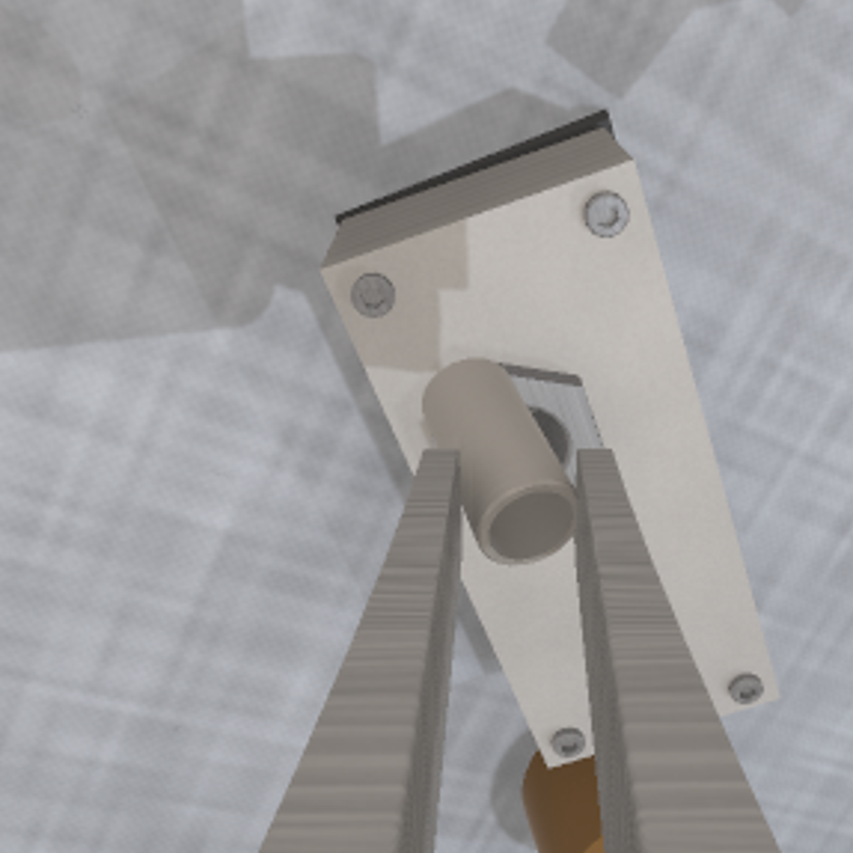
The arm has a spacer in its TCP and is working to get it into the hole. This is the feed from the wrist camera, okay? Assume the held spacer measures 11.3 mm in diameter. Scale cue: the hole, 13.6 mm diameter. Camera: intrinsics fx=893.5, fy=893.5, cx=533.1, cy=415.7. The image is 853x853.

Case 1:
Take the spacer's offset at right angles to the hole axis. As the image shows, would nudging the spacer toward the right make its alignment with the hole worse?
No
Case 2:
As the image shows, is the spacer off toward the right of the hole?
No
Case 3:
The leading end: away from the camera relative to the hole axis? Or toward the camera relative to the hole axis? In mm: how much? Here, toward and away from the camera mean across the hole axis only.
Toward, 17.1 mm
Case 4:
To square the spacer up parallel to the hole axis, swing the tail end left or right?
Left
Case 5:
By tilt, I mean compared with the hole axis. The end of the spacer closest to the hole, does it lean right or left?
It leans left.
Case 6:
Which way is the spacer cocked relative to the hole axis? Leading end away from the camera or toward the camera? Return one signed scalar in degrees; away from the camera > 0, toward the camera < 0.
-11.6
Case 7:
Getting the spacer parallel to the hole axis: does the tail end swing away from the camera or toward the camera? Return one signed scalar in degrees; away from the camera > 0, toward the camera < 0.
-11.6
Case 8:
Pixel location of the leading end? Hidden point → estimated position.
(467, 398)
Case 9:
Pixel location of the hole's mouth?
(521, 450)
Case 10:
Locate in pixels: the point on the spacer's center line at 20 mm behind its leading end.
(522, 507)
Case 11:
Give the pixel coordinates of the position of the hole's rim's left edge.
(474, 455)
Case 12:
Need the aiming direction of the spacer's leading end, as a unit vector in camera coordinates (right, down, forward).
[-0.33, -0.57, 0.75]
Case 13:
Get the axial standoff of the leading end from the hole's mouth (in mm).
17.0 mm
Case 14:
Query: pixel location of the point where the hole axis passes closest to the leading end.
(530, 514)
